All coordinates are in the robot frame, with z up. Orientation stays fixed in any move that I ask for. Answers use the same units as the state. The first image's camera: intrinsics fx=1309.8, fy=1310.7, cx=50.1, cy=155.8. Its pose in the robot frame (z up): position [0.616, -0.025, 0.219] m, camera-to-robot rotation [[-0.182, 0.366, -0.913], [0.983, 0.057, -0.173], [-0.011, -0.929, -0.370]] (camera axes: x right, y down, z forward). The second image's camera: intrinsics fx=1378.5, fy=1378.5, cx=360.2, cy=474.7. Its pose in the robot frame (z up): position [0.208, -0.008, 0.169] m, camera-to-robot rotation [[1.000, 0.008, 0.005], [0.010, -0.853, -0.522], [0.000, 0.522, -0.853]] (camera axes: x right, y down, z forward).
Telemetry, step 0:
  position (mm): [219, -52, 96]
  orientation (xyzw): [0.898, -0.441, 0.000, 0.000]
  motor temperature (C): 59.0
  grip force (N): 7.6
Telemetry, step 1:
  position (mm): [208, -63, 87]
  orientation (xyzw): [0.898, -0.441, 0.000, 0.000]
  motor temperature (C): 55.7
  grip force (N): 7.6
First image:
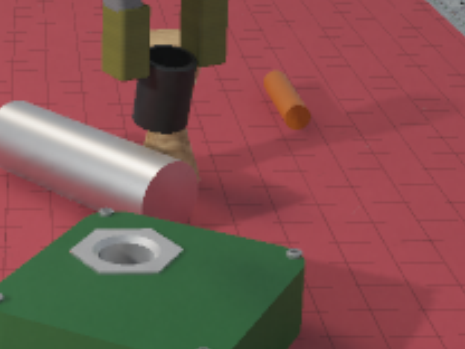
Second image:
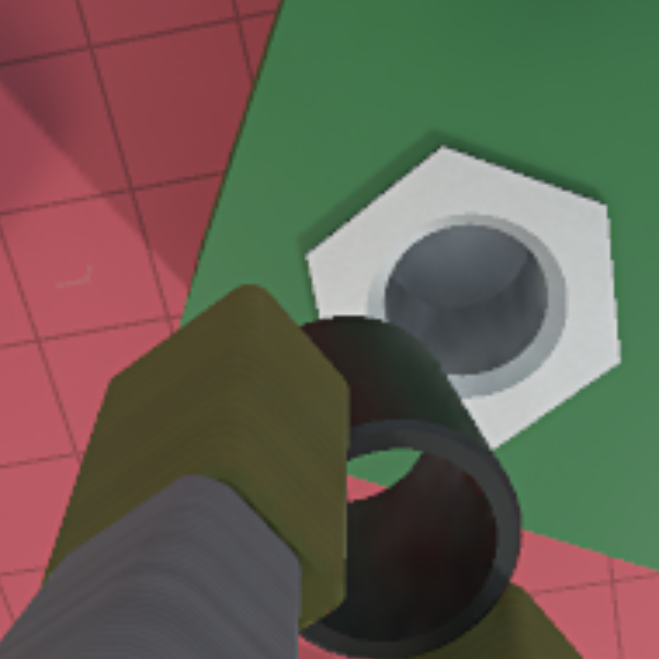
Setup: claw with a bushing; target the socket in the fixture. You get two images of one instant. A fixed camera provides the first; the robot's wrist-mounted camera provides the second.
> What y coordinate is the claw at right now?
-63
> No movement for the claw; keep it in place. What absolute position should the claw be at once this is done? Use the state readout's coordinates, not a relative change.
[208, -63, 87]
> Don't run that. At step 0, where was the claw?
[219, -52, 96]
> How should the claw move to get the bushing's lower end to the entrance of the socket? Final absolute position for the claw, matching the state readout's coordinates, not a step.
[222, -72, 45]
